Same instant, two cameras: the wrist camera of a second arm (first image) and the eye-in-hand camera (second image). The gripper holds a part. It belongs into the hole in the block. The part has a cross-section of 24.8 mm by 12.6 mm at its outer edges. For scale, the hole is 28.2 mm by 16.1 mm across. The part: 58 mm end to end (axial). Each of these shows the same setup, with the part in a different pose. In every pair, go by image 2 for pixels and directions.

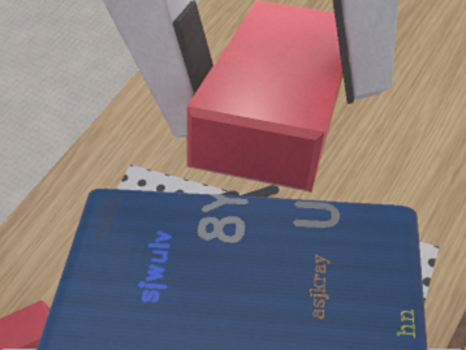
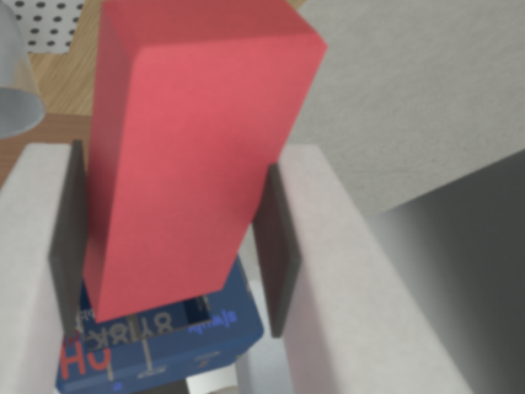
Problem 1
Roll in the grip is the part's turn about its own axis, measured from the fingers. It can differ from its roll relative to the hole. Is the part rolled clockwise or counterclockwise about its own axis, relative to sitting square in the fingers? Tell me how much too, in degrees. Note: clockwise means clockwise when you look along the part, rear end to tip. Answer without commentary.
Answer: Counterclockwise, 20 degrees
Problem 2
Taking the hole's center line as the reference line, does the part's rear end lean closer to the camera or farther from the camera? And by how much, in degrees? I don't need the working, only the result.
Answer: Farther, 14 degrees
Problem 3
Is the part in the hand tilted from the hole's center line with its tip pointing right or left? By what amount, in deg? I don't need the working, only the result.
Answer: Left, 2 degrees
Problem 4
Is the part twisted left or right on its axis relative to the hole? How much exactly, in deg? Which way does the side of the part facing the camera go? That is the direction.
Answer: Right, 4 degrees
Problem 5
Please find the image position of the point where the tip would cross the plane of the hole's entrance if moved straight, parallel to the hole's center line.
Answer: (144, 307)
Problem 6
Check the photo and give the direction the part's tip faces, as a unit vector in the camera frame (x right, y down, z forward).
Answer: [-0.15, 0.73, 0.66]
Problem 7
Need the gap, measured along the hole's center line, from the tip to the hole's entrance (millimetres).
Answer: 20.7 mm

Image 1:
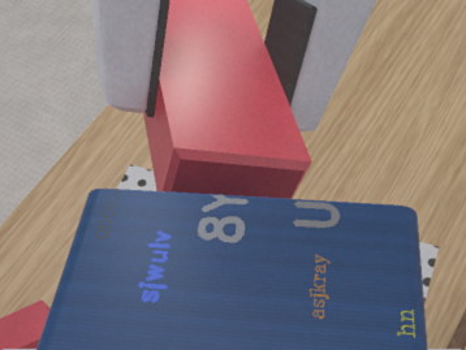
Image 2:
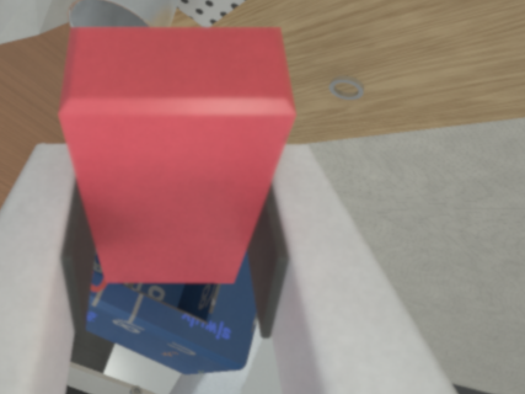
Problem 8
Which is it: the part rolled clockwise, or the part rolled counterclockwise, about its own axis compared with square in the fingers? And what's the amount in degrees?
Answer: 0 degrees
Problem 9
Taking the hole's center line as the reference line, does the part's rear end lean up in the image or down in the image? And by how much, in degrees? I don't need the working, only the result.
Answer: Up, 7 degrees
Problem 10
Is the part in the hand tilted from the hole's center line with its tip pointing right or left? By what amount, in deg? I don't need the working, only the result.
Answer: Right, 17 degrees
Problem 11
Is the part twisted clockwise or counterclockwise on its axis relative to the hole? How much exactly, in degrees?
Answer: Counterclockwise, 20 degrees
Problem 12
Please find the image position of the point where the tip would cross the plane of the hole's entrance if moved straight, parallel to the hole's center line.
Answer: (152, 265)
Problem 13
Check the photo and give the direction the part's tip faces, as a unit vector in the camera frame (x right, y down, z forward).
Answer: [0.01, 0.57, 0.82]
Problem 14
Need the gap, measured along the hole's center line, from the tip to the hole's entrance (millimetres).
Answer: 12.3 mm

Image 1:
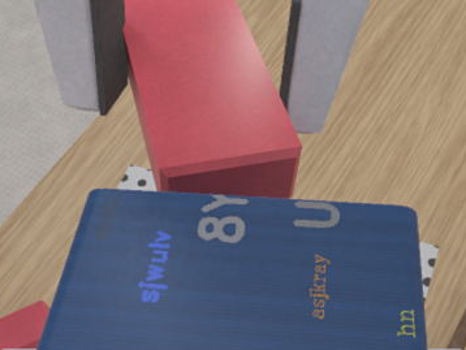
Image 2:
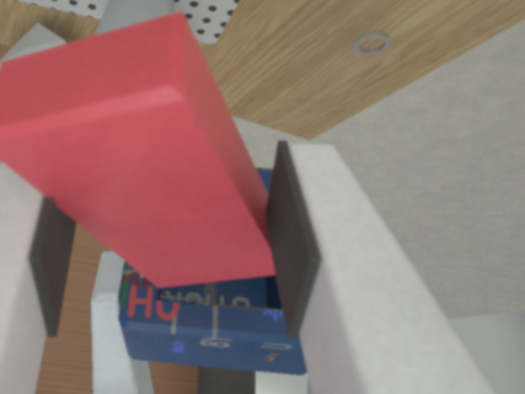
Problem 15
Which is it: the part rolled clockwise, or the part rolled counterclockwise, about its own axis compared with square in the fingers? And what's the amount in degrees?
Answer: 0 degrees
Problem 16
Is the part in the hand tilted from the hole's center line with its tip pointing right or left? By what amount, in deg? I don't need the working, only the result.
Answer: Right, 20 degrees
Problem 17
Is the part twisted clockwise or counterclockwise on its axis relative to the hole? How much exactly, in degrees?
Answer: Counterclockwise, 5 degrees
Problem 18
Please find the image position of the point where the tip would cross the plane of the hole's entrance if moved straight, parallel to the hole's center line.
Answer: (213, 271)
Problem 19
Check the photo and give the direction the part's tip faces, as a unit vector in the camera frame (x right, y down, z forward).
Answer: [0.36, 0.53, 0.76]
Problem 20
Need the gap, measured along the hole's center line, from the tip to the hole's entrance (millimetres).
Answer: 12.6 mm
